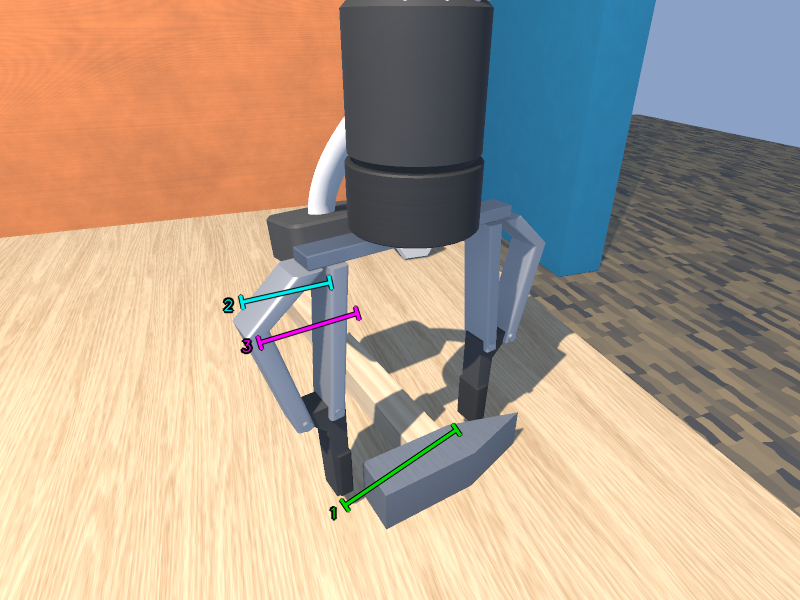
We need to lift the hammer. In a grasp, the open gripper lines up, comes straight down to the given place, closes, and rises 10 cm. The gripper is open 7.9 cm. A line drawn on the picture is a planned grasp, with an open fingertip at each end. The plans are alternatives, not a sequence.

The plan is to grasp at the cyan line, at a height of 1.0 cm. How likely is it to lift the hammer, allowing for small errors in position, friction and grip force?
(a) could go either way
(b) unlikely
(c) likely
b

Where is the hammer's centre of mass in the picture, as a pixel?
(420, 447)

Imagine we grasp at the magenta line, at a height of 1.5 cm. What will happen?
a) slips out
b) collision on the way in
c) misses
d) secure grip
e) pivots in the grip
e
